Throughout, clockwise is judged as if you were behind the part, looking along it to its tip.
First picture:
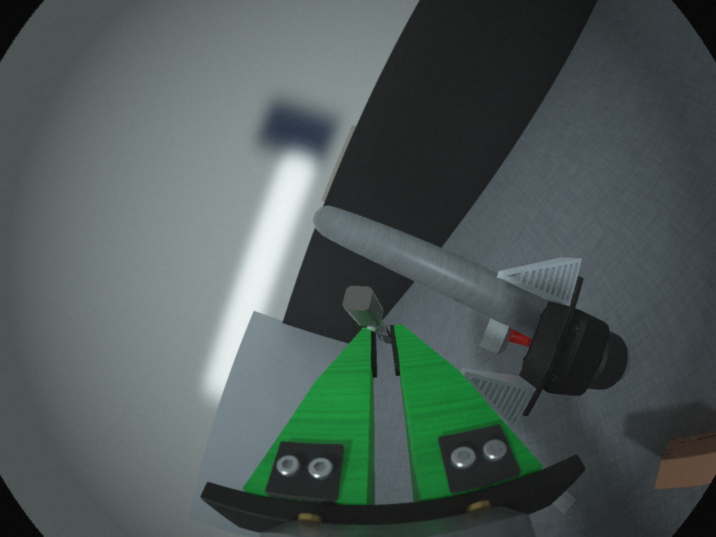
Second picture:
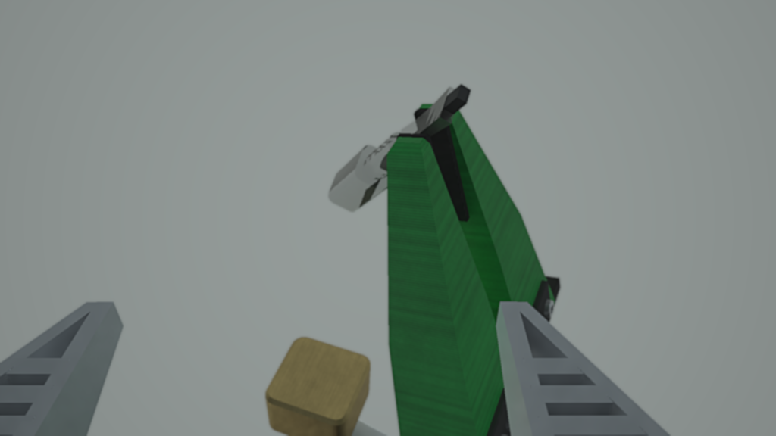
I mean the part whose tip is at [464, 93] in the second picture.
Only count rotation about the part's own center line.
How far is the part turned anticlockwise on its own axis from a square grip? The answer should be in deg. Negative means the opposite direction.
-15

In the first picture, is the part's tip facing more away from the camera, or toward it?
Away

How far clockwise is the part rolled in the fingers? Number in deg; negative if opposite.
15
